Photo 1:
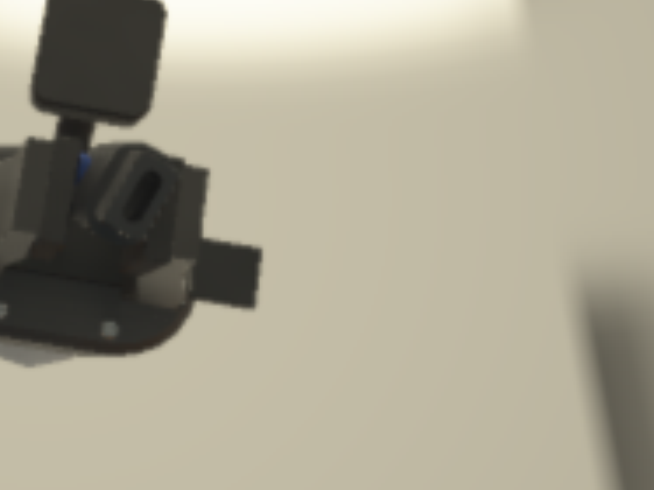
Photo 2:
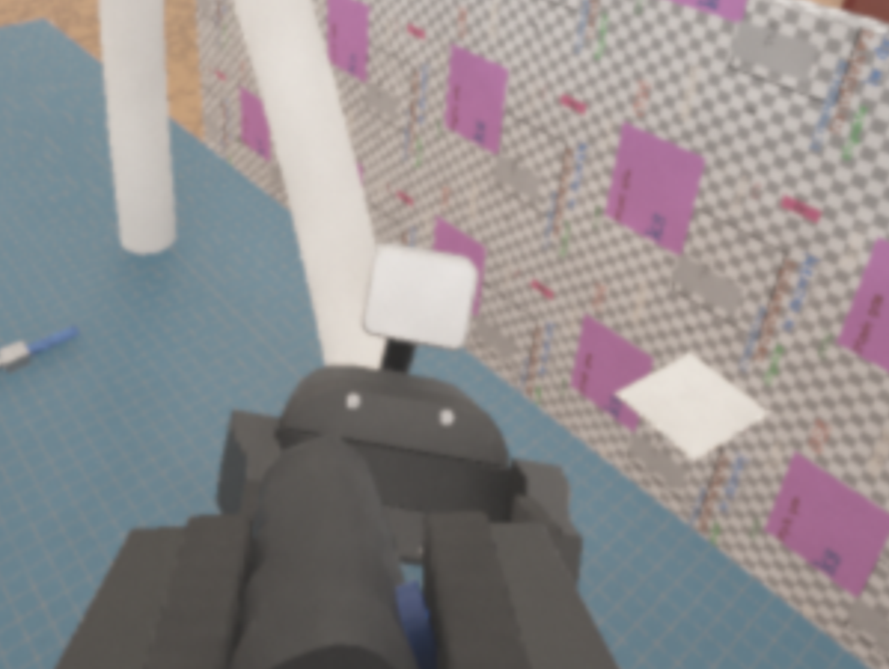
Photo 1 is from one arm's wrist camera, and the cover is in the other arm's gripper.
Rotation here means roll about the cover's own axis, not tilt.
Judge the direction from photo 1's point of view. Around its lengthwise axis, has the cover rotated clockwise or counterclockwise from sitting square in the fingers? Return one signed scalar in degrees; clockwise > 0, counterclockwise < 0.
20.3

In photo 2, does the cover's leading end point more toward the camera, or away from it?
away

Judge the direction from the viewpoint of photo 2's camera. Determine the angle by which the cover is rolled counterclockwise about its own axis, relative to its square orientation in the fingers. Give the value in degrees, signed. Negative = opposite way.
20.3

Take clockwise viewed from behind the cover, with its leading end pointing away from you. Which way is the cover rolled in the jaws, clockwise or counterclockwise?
counterclockwise
